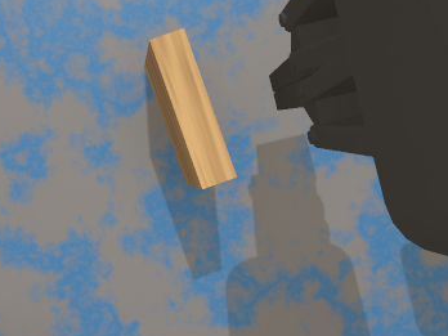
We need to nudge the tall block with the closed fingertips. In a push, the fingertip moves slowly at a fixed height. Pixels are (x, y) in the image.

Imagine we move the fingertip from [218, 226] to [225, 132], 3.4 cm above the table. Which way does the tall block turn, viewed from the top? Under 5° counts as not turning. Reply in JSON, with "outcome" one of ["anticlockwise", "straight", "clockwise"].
{"outcome": "anticlockwise"}

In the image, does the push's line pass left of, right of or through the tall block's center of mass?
Right of it

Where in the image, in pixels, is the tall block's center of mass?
[185, 115]

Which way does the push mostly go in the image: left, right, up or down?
up
